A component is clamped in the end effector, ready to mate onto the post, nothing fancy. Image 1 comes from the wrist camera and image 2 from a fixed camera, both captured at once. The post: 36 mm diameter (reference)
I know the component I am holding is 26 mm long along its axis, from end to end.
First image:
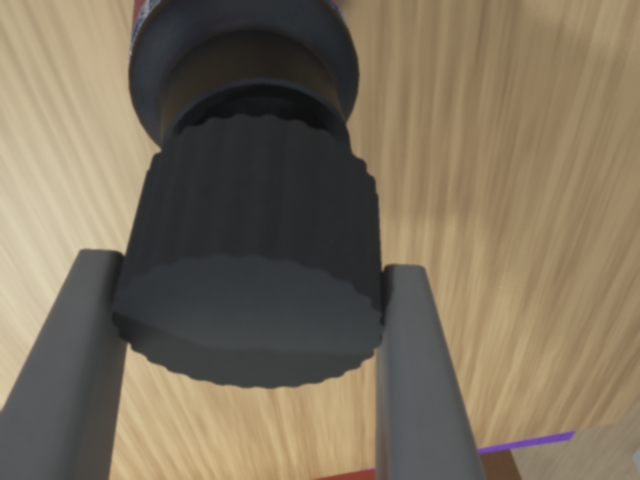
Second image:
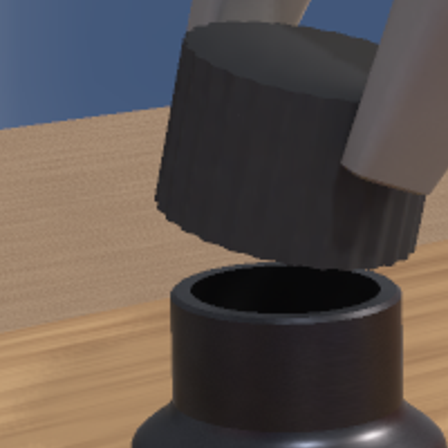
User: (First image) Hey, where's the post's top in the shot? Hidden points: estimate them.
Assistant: (258, 163)
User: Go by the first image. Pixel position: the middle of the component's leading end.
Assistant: (262, 202)
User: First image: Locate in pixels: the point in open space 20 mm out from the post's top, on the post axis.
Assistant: (269, 239)
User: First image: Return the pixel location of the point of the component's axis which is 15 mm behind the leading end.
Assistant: (255, 272)
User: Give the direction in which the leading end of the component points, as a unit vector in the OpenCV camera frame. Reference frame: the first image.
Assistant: [0.02, -0.80, 0.61]
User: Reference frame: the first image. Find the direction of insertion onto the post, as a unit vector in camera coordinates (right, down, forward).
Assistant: [-0.16, -0.71, 0.68]
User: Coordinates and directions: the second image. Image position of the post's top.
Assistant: (285, 288)
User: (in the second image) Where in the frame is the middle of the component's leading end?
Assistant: (284, 221)
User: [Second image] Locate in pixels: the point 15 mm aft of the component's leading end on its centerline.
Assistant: (302, 129)
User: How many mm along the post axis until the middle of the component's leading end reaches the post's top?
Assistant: 10.8 mm
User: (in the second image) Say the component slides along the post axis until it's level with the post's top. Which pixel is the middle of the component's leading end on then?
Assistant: (285, 289)
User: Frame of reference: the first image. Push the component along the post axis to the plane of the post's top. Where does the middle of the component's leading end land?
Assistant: (257, 163)
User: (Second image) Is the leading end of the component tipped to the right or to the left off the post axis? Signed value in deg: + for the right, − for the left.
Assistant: -11
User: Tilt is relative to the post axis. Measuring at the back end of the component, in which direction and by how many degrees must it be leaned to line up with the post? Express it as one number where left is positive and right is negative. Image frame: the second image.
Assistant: +11°
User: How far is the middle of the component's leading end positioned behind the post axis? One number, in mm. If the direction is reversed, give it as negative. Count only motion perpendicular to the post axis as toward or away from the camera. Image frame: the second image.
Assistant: -0.2
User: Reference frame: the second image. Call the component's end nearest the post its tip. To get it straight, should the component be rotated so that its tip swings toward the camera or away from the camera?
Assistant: Toward the camera
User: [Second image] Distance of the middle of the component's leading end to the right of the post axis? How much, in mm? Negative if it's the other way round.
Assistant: 0.1
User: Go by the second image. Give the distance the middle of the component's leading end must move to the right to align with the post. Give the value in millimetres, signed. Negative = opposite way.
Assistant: -0.1
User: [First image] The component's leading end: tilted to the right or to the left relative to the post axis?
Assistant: right
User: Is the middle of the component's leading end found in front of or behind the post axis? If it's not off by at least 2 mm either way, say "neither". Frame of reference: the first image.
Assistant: neither
